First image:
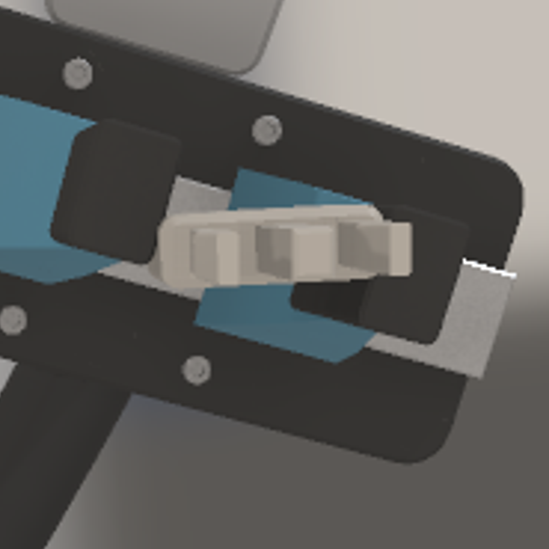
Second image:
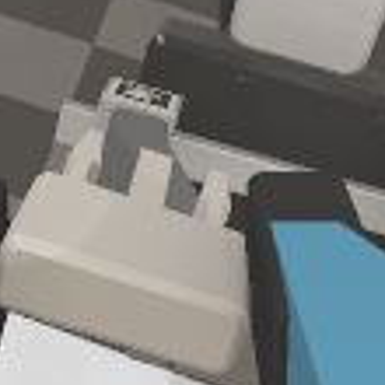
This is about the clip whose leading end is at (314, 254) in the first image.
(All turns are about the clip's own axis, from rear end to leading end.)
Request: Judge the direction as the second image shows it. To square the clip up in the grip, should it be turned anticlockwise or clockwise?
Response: Anticlockwise
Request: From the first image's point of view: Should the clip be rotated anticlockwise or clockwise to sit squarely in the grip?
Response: Clockwise
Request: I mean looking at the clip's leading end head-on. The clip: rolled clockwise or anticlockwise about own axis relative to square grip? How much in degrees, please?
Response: Anticlockwise, 18°
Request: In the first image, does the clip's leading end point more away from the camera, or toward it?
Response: Toward
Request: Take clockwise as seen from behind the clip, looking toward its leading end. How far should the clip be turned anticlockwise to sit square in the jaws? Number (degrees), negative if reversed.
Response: 18
